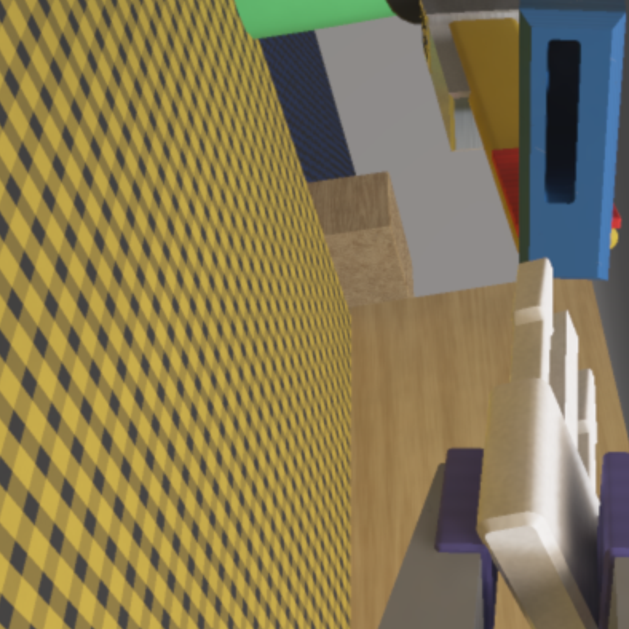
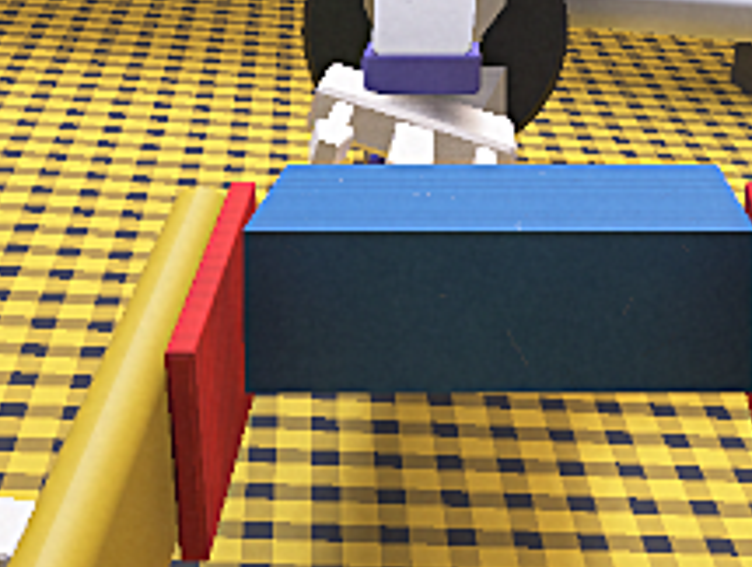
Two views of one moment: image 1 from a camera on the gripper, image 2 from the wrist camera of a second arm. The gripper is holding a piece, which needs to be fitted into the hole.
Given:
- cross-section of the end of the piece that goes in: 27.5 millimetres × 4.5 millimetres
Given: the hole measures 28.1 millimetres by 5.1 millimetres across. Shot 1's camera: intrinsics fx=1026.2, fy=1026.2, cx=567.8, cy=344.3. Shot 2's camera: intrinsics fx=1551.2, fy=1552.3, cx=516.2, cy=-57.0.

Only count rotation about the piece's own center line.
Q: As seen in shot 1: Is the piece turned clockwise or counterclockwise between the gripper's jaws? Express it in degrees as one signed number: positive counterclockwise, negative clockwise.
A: 18

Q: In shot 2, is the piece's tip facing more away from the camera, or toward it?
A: toward

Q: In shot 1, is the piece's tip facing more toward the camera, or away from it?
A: away
